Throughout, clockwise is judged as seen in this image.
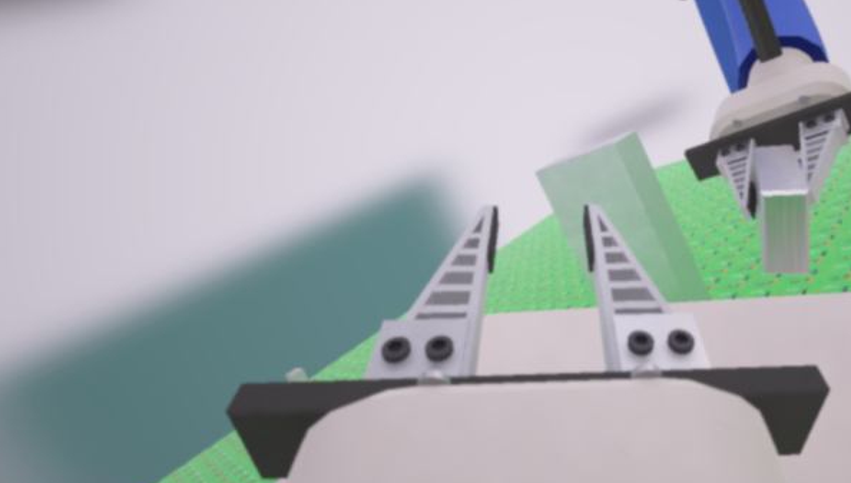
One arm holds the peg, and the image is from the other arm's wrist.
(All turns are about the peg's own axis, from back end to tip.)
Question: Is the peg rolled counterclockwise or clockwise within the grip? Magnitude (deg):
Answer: clockwise, 18.8 degrees

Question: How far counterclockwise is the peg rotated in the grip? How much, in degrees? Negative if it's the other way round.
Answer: -18.8
